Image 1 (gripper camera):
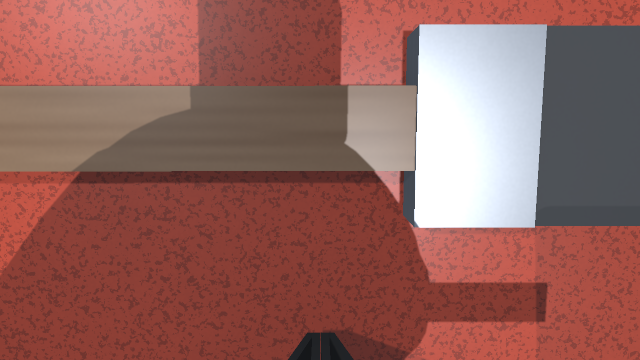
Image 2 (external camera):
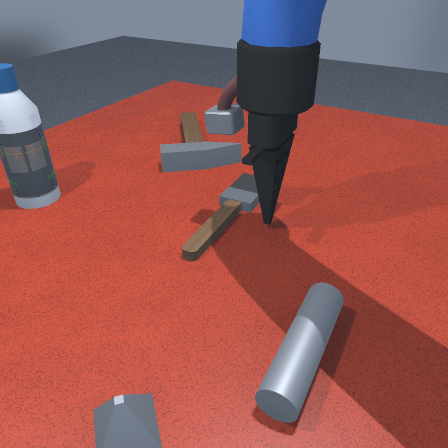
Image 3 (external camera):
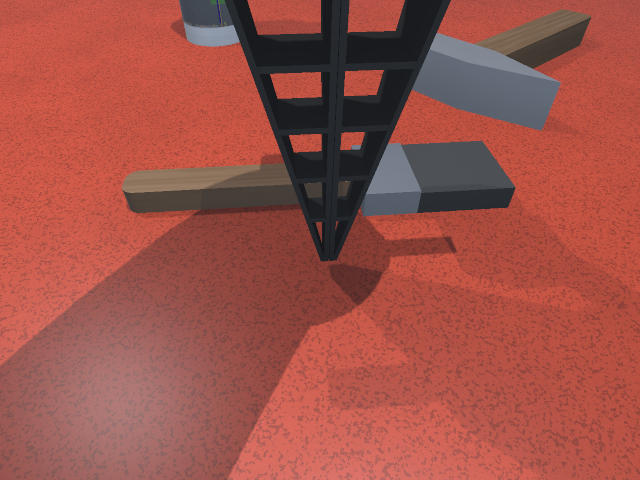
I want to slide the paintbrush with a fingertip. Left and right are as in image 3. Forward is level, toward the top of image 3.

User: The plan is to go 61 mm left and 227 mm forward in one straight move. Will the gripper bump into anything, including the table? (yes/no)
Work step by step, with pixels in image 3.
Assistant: Path of the gripper's tip: (327, 254) to (247, 51)
Height above the table: 7 mm to 7 mm
After 40 mm, a finger hits the paintbrush at (299, 183).
Answer: yes
